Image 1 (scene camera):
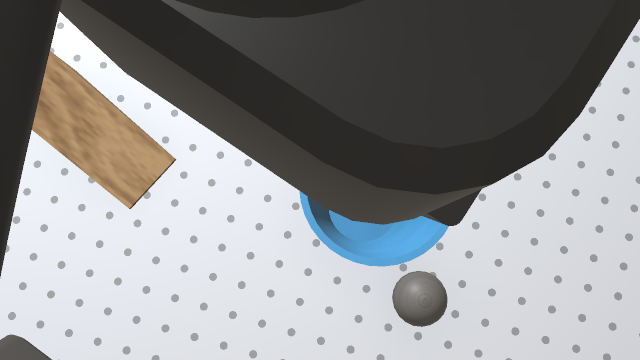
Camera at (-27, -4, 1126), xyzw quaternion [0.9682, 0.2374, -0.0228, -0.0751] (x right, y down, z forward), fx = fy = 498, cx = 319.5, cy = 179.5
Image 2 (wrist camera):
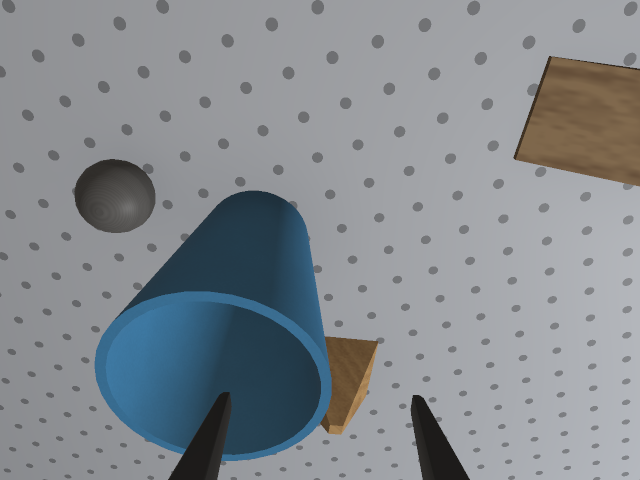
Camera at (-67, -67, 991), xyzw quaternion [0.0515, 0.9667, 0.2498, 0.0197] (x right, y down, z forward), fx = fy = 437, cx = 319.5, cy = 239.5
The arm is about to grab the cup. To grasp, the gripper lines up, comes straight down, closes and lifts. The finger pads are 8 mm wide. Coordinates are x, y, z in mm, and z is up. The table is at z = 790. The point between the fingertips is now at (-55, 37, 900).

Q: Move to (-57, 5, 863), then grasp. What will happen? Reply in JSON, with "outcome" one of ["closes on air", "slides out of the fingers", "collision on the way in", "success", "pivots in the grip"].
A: {"outcome": "collision on the way in"}

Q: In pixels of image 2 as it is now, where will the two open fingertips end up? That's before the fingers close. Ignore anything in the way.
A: (238, 242) and (398, 244)

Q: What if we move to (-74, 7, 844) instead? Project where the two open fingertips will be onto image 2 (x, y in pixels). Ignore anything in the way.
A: (291, 220) and (435, 222)

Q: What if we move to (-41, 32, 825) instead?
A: (230, 258) and (351, 259)
